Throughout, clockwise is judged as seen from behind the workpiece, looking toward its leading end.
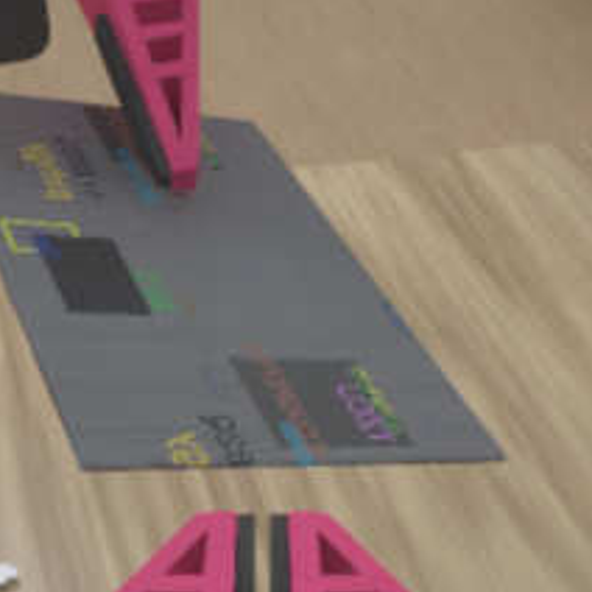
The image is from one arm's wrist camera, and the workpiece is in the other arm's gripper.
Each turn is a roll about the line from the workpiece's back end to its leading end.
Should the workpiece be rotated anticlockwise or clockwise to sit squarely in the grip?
Clockwise
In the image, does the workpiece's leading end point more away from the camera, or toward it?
Toward
